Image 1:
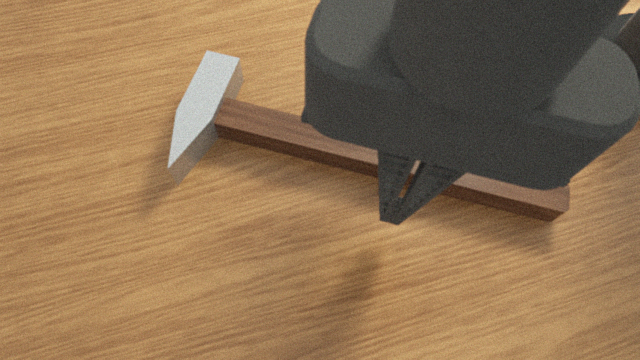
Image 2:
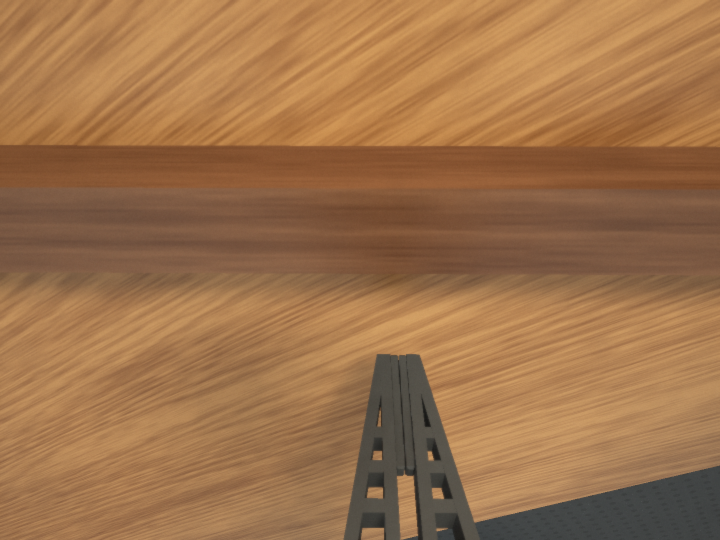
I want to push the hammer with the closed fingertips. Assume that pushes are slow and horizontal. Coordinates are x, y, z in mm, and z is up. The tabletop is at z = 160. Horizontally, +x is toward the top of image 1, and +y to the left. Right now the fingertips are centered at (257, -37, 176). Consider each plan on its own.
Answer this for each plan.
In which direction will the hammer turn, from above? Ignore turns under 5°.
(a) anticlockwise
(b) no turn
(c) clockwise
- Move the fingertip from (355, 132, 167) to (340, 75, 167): b
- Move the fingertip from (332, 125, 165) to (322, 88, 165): a
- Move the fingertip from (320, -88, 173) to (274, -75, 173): c
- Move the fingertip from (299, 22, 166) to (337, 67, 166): a
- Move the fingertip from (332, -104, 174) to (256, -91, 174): c
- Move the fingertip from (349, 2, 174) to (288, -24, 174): c
